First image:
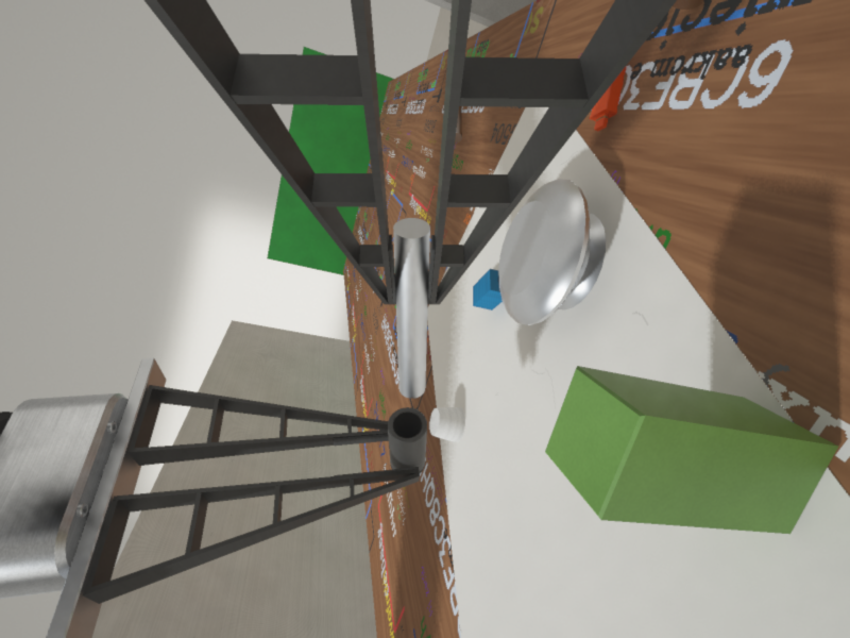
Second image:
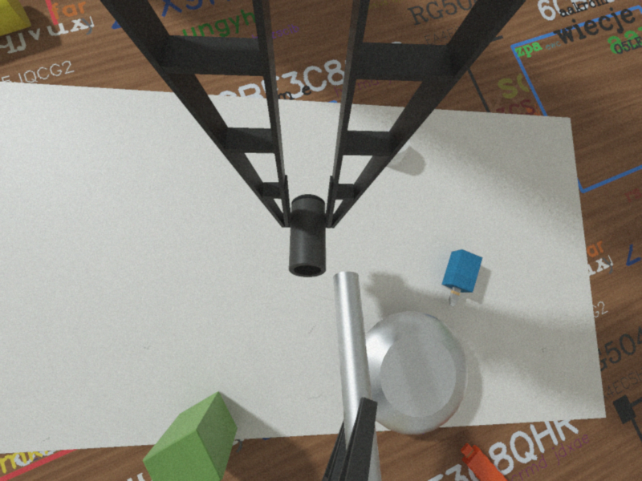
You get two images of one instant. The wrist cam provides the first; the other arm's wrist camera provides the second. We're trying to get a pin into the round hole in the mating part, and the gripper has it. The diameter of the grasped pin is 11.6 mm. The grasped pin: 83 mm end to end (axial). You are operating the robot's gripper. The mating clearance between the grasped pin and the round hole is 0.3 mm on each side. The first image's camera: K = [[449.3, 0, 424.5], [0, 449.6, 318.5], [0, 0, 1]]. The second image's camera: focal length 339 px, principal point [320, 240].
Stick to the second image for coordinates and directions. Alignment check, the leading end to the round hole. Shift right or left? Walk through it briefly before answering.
Leading end at [345, 276], round hole at [307, 271]
Gap along the axis ≈ 0.7 mm
Pushed straight in, it lands at [345, 274]
Its miss has a component of 38.2 px right
Scale that way ≈ 2.23 px/mm
Offset = 38.2 / 2.23 = 17.1 mm
Answer: left
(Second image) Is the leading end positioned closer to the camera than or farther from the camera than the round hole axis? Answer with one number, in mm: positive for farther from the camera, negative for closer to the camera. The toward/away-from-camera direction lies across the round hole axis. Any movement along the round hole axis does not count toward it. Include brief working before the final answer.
The second image: leading end at [345, 276], round hole at [307, 271]
The first image: leading end at [412, 387], round hole at [407, 424]
Let g be the gap along the axis, d the offset away from the second image's camera, and s the offset to the right in the second image
s ≈ 17.1 mm
In the second image it looks 2.2 mm out along the axis: 0.93 g + 0.37 d - 0.02 s = 2.2
In the first image it looks 2.2 mm across the axis (right is positive): 0.98 d - 0.17 s = 2.2
Solving: g = 0.7 mm, d = 5.2 mm
Answer: 5.2
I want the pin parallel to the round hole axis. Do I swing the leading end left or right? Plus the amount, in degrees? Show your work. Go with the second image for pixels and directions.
Leading end at [345, 276]
50 mm back along its center line: [357, 397]
If it were straight, that would be at [350, 397]
The difference has a component of 6.4 px right
At about 2.59 px/mm, that's 6.4 / 2.59 = 2.5 mm
Its tail end leans asin(2.5 / 50) = 3° that way, so its leading end points left
Answer: 3 degrees right
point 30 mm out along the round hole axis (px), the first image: [407, 383]
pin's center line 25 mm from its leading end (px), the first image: [412, 350]
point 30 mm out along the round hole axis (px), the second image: [306, 340]
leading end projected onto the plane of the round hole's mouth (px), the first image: [412, 388]
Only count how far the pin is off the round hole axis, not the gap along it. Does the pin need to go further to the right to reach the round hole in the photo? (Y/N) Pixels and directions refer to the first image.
N
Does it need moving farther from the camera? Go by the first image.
No.
